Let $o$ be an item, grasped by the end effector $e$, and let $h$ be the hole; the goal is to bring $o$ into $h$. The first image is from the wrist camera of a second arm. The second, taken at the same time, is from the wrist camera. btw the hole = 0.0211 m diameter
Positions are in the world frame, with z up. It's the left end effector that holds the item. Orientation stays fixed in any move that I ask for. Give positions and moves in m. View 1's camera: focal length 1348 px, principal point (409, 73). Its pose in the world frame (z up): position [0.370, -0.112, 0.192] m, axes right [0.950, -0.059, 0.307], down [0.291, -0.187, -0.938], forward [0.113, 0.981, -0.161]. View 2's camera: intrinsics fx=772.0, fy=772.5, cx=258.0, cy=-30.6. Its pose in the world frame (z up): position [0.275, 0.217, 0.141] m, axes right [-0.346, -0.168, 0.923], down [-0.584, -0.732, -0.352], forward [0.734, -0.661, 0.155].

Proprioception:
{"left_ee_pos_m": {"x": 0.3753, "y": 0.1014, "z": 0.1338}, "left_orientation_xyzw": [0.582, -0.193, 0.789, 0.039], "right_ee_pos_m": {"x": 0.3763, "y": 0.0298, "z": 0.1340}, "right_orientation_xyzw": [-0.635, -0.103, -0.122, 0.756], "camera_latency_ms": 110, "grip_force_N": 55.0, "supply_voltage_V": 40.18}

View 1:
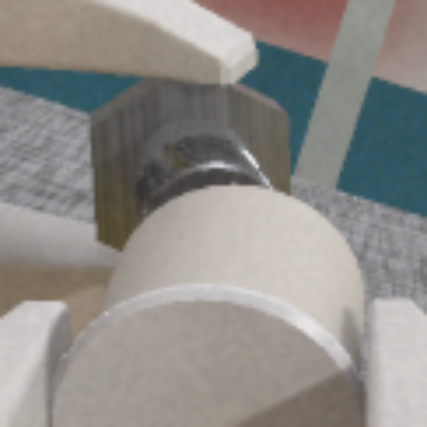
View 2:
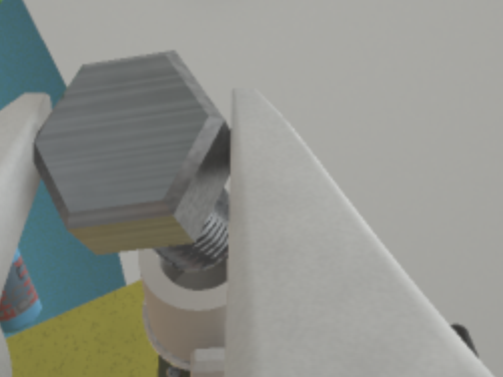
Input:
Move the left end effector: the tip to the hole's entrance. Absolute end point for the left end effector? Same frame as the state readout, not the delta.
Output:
{"x": 0.3803, "y": 0.0843, "z": 0.1325}
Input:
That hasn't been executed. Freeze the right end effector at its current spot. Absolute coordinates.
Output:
{"x": 0.3763, "y": 0.0298, "z": 0.1340}
